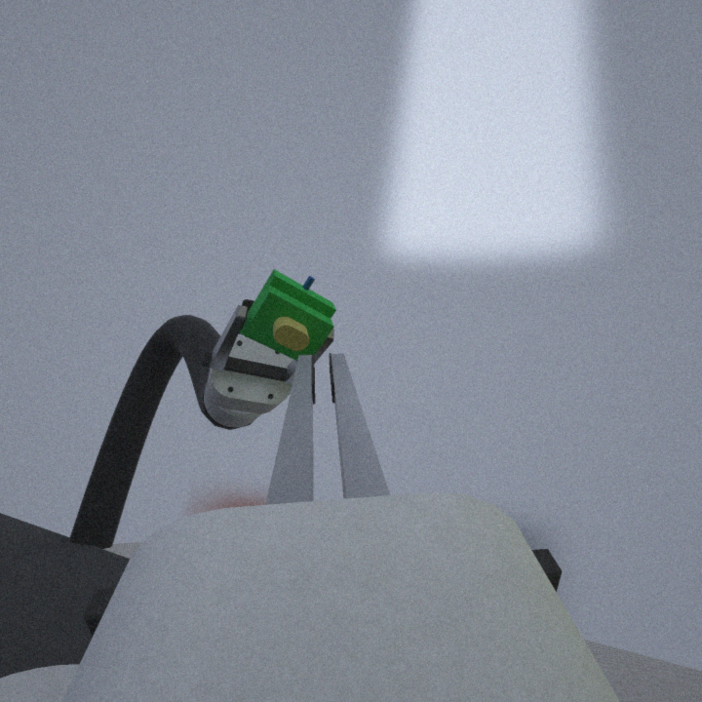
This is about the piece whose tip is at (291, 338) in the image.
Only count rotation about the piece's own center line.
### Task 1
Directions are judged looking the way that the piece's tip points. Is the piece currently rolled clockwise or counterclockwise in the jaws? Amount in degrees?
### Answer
counterclockwise, 14°
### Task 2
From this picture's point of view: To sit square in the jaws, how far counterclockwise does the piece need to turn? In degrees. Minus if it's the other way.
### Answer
14
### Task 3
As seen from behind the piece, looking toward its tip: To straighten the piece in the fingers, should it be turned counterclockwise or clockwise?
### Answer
clockwise
